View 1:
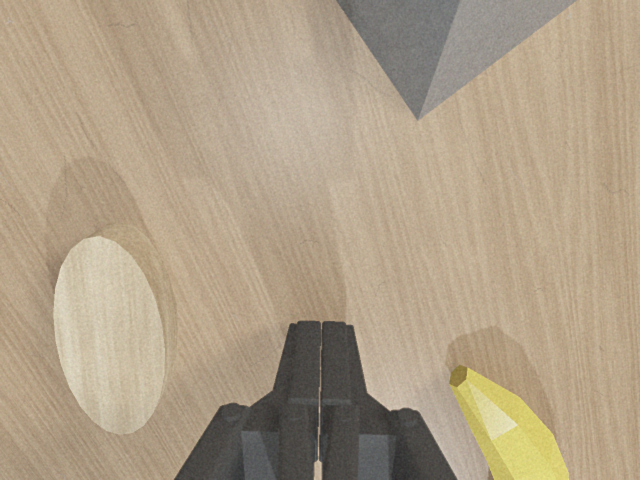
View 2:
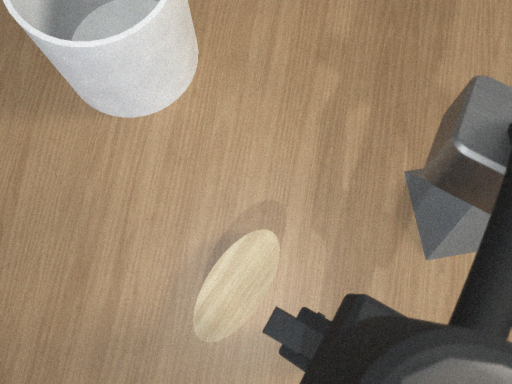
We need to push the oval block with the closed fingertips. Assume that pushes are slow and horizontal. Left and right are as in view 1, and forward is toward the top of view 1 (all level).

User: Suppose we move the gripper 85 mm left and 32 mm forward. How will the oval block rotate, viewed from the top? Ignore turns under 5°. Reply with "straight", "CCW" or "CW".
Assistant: CCW

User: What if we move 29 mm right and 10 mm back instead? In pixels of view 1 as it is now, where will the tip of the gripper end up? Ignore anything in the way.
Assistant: (402, 373)
